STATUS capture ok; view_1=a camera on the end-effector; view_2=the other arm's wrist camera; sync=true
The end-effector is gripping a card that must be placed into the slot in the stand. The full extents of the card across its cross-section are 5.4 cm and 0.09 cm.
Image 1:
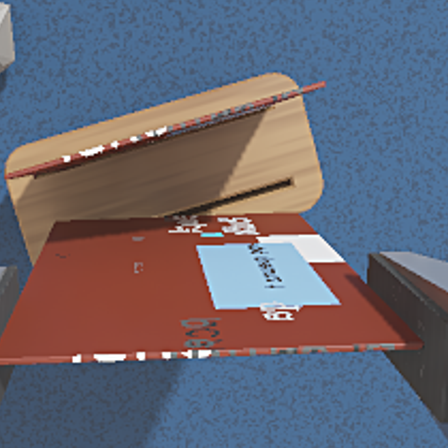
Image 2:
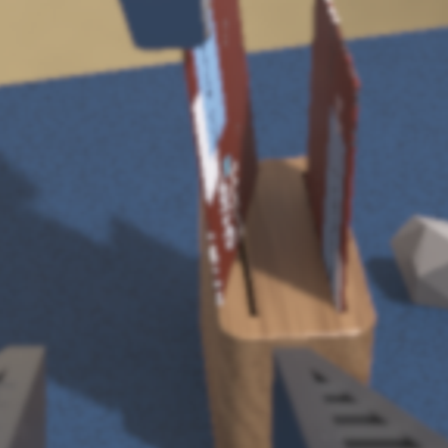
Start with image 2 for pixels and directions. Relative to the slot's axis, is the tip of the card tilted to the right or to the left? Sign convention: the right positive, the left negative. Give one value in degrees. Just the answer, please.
7
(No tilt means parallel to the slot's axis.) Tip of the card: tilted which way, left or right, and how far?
7° to the right
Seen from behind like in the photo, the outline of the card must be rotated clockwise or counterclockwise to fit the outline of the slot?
counterclockwise
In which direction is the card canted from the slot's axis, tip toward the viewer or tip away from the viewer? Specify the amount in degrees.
toward, 2 degrees
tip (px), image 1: [176, 218]
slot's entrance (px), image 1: [175, 216]
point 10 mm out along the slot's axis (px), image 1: [178, 219]
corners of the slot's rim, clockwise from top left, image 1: [61, 246], [287, 180], [289, 186], [63, 252]
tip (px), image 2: [240, 234]
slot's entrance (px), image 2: [241, 240]
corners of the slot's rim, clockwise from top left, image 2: [227, 177], [233, 176], [257, 313], [249, 313]
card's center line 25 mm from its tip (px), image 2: [227, 132]
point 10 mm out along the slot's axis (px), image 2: [241, 202]
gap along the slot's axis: 1.8 mm
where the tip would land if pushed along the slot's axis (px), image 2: [240, 240]
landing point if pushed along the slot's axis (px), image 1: [175, 217]
